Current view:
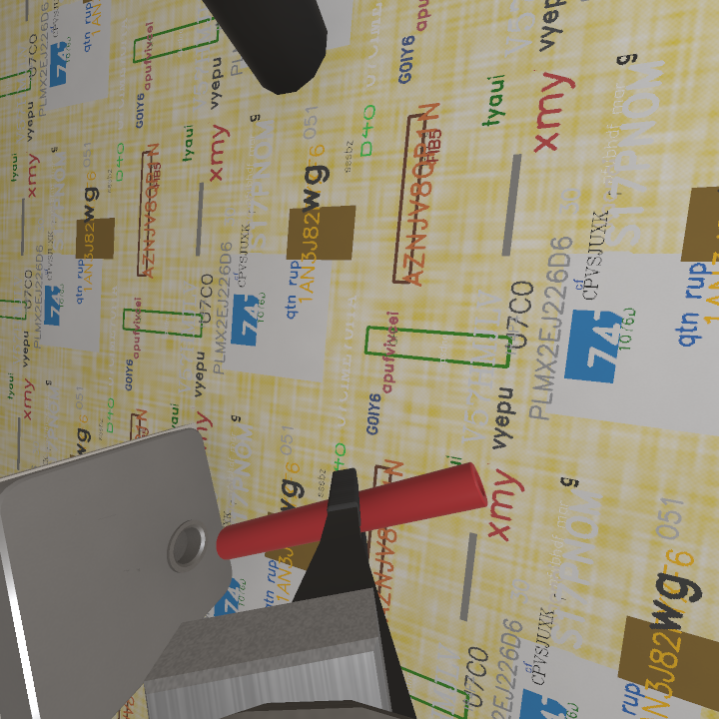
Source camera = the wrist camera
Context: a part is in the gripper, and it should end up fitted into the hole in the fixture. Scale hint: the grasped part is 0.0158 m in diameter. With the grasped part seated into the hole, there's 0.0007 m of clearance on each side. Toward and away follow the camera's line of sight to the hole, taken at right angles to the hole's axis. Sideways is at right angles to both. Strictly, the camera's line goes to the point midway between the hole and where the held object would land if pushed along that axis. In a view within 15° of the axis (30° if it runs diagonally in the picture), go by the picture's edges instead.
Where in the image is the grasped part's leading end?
x=229, y=542
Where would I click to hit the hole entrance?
x=190, y=545
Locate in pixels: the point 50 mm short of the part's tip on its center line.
x=303, y=524
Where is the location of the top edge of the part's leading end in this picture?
x=230, y=525
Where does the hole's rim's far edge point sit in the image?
x=202, y=544
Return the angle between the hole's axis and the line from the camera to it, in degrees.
42 degrees
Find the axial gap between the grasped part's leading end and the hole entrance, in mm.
26.5 mm
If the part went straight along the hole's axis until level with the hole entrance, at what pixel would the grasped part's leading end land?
x=191, y=545
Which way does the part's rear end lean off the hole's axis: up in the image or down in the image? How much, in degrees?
Up, 5 degrees
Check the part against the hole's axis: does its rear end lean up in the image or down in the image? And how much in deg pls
Up, 5 degrees
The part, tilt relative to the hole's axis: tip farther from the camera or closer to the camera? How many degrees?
Farther, 8 degrees
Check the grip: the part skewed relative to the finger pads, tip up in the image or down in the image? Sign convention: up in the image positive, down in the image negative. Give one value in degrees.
-14
